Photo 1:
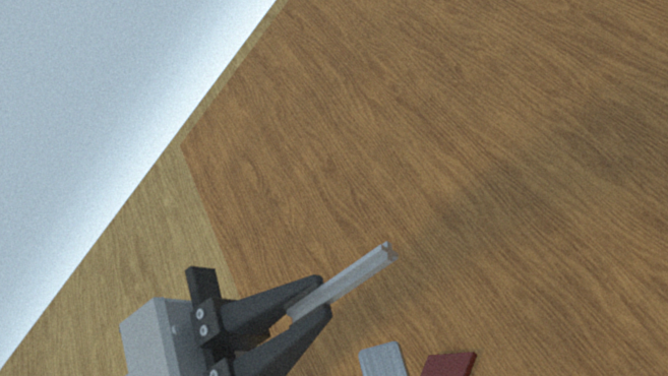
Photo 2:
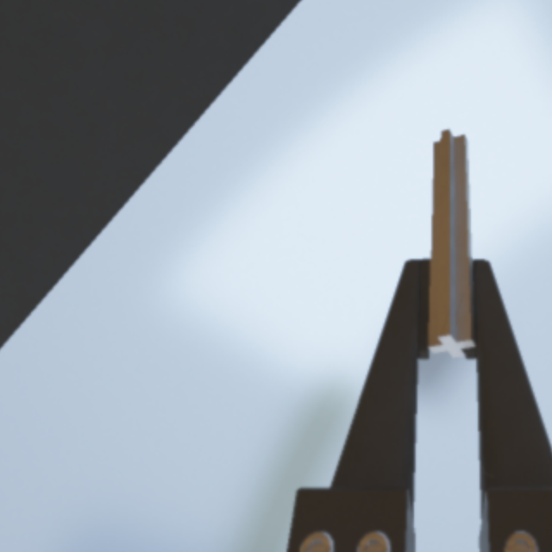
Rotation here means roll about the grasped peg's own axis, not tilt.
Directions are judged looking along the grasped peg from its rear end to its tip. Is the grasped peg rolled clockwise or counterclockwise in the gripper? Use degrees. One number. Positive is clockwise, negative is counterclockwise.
-19.7
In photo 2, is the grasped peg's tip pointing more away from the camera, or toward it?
Away
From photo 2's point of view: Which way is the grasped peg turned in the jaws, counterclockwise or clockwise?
Counterclockwise
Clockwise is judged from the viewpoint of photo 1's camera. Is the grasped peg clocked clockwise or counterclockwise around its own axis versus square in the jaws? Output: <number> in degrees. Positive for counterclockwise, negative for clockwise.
-19.7
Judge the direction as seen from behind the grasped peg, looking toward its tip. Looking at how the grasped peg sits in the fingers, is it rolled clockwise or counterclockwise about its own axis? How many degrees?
Counterclockwise, 19.7 deg
